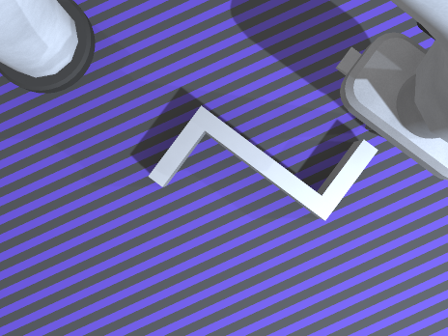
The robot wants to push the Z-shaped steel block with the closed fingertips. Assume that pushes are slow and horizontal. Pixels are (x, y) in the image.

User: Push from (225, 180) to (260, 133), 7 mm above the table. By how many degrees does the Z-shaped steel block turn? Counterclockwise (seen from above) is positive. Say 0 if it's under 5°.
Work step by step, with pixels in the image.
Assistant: In the image, it goes mostly up.
The center of mass is at (261, 163).
The push's line passes left of the center of mass.
Pushing up, left of the center of mass, turns it clockwise.
Answer: -17
